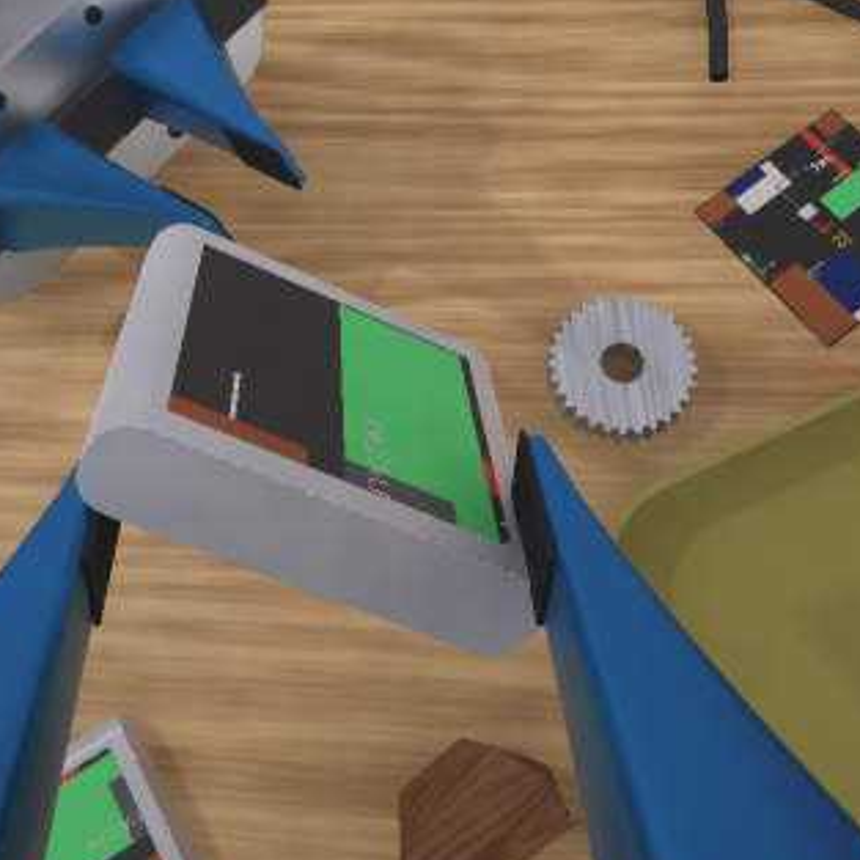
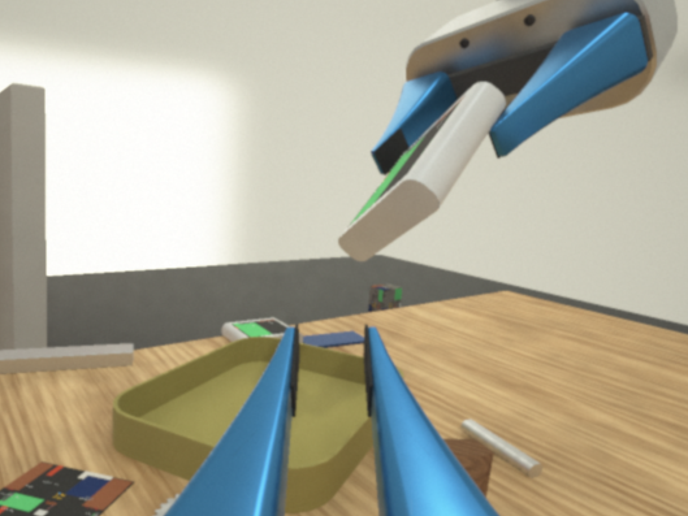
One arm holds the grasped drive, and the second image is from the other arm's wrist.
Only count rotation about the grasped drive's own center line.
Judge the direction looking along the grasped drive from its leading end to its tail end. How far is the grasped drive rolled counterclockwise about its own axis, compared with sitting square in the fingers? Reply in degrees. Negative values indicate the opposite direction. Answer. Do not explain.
26
